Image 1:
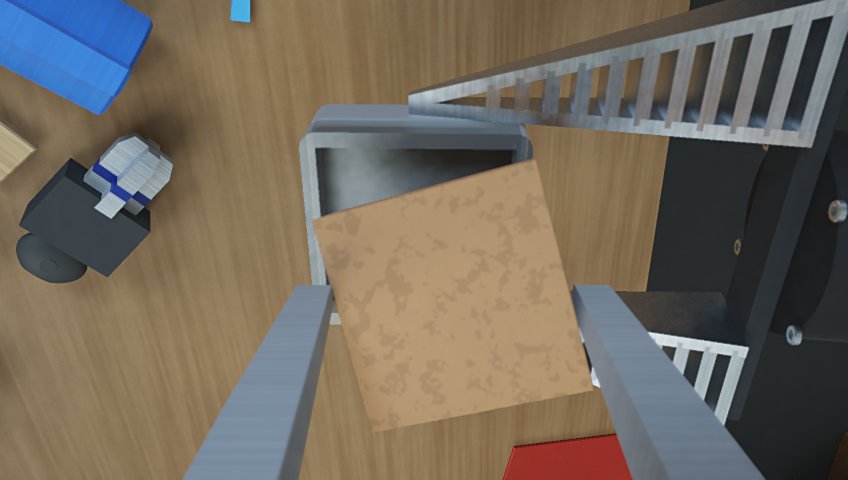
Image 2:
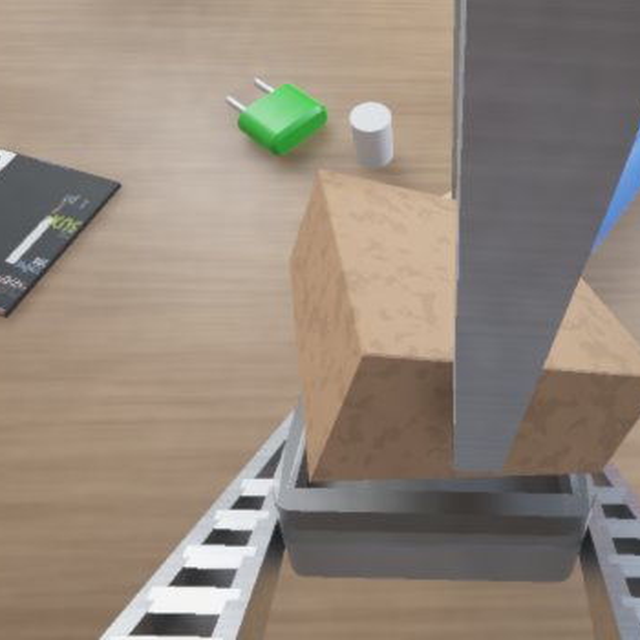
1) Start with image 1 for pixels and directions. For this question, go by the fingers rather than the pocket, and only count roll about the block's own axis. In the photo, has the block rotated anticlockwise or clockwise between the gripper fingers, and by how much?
It has rotated 15.4° anticlockwise between the fingers.
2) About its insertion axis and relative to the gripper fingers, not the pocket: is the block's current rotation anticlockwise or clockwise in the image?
anticlockwise
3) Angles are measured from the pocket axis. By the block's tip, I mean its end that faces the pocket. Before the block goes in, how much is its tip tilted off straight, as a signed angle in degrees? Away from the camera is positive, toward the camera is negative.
+20.5°
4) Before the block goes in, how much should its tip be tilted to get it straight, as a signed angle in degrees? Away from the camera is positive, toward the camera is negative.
-20.5°
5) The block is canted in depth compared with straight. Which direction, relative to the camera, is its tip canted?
Away from the camera
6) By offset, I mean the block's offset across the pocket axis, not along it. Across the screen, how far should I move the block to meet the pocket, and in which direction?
11.2 mm to the left
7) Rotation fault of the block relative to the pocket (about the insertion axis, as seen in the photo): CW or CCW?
CCW
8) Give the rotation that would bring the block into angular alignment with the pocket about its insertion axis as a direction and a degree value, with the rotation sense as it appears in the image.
clockwise 17.5 deg
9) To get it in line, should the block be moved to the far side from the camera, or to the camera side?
To the camera side, 1.6 mm.
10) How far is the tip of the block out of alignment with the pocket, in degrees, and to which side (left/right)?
7.9 degrees, right
